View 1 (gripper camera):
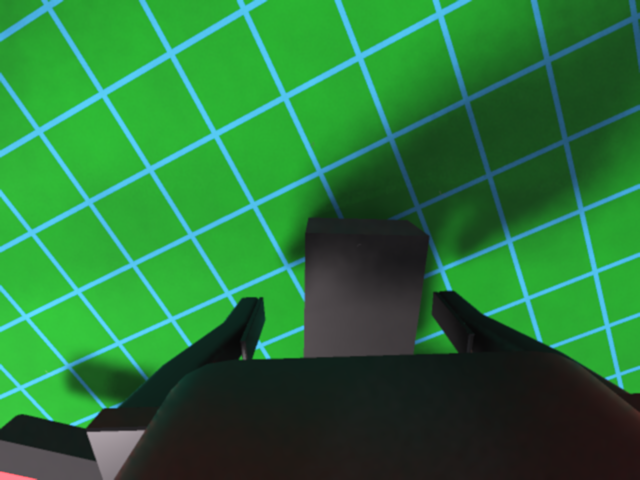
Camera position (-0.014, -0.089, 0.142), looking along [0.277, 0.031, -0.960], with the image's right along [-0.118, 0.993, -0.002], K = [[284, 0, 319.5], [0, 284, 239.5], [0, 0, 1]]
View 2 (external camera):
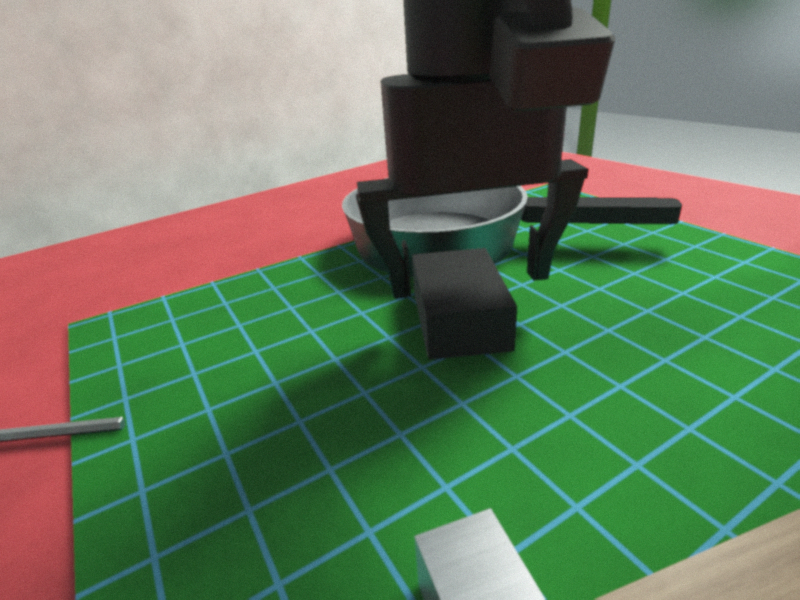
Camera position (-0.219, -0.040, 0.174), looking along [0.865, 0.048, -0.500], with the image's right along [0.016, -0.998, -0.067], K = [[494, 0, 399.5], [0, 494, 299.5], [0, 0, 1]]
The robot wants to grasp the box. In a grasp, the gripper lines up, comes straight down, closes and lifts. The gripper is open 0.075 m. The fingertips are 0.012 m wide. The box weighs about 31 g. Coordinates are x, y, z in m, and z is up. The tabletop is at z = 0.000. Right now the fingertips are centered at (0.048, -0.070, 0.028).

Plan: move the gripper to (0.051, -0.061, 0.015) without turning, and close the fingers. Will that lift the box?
Yes.

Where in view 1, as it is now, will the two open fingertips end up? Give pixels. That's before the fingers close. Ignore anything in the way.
(287, 302) and (437, 297)

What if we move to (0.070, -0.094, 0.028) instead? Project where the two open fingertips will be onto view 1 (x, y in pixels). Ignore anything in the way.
(209, 345) and (369, 340)
